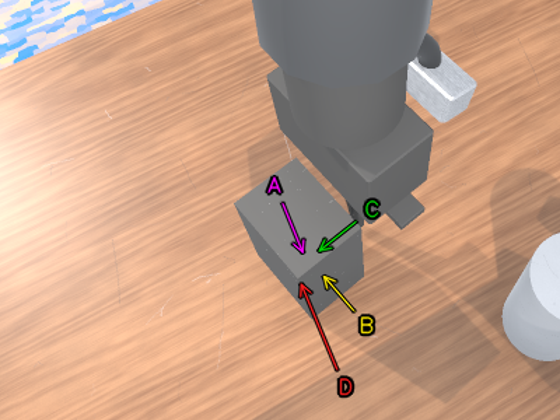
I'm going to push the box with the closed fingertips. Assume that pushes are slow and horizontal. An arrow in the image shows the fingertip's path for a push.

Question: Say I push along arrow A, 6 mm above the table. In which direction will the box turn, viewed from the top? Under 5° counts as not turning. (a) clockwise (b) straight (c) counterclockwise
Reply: b
